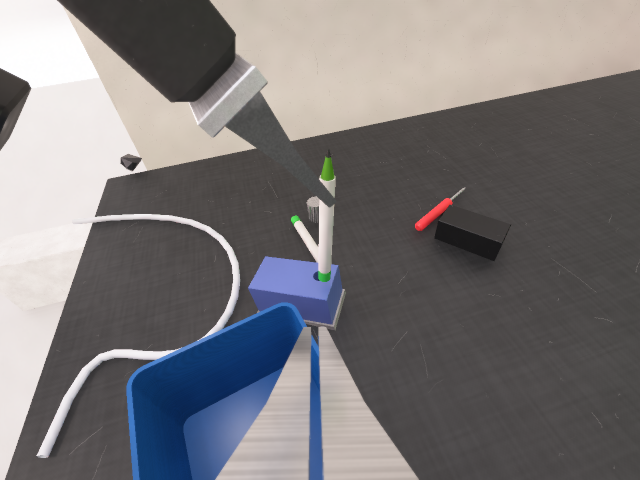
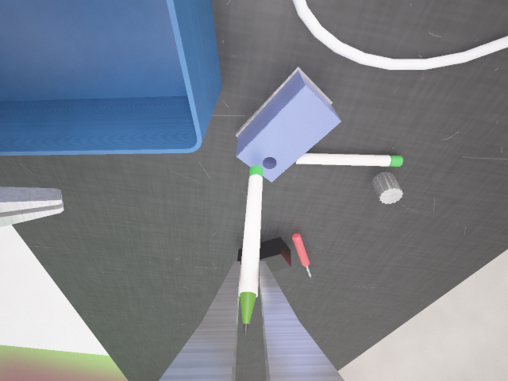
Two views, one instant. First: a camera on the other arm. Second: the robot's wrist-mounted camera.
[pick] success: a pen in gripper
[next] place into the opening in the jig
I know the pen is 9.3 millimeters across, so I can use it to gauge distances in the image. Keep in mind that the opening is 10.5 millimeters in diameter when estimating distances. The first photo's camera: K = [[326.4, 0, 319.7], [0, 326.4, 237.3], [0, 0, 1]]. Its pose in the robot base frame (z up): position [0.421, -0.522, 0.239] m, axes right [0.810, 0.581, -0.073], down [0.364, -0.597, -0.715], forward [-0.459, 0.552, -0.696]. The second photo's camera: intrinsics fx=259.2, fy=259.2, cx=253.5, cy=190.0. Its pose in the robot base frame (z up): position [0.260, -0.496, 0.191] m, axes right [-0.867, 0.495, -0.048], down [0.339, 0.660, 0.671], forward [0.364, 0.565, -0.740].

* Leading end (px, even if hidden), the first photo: (324, 278)
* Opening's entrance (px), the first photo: (319, 275)
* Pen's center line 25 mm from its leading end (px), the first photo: (325, 255)
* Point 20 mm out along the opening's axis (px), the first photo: (315, 258)
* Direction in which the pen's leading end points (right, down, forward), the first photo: [-0.01, 0.74, 0.67]
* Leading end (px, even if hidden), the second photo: (256, 168)
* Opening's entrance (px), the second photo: (269, 163)
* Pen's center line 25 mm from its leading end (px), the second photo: (254, 195)
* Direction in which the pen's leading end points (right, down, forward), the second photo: [0.05, -0.74, 0.67]
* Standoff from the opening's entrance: 6.3 mm
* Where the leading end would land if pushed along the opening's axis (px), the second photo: (256, 164)
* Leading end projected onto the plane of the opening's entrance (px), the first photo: (325, 283)
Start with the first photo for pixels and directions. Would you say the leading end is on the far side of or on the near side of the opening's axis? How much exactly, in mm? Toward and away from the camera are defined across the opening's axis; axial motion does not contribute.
9.1 mm to the near side
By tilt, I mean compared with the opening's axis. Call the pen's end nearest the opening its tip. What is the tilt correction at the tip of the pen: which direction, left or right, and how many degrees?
Right, 9°
